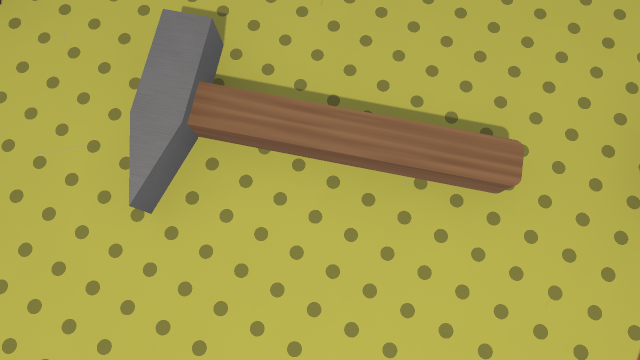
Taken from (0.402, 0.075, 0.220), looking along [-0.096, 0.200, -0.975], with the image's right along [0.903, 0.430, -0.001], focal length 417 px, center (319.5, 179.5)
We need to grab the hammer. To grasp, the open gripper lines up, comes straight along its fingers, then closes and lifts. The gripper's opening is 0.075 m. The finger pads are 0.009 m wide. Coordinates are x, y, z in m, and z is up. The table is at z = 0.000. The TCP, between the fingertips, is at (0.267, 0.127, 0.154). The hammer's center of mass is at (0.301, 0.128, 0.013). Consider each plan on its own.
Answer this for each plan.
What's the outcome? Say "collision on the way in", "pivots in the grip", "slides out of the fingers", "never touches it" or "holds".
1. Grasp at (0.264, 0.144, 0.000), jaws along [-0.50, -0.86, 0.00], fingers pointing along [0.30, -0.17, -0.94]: collision on the way in
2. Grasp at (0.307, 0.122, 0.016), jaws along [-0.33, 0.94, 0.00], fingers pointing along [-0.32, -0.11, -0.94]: collision on the way in
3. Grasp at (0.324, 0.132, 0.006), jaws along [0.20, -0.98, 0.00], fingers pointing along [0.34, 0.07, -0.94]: holds
